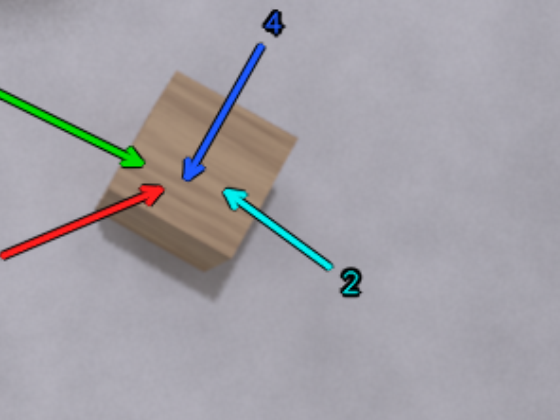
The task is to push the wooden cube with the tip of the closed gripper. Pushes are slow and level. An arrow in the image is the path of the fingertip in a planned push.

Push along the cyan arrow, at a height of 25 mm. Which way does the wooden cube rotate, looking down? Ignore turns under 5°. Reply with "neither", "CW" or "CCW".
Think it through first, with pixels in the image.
The push goes from (329, 266) to (227, 192).
In the image, it goes mostly left.
The center of mass is at (190, 176). Projected to the push's height, it's at (197, 170).
The push's line passes through the center of mass.
Pushing left, through the center of mass, slides it with almost no turn.
Answer: neither
